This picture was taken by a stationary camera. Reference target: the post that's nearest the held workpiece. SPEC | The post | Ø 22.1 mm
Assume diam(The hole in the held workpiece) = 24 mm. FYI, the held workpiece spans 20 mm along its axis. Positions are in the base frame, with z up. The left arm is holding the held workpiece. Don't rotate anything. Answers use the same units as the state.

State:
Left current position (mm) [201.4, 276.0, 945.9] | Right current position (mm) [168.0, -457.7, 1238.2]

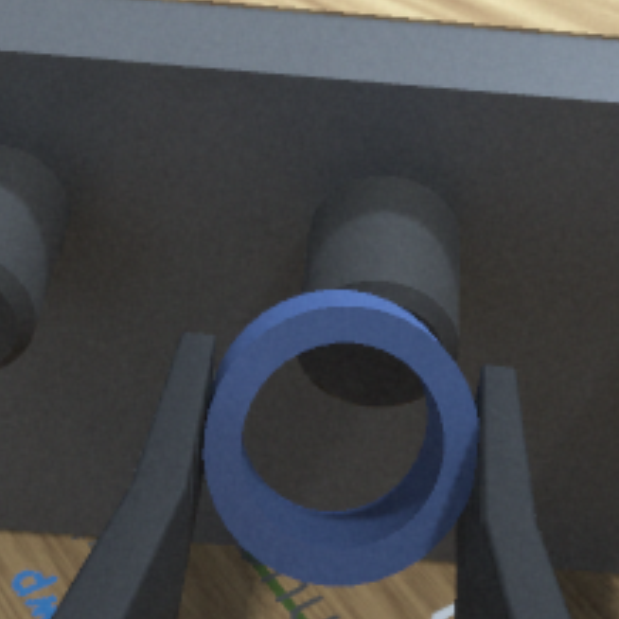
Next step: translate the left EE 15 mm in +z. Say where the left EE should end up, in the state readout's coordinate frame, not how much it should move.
[201.4, 276.0, 960.9]
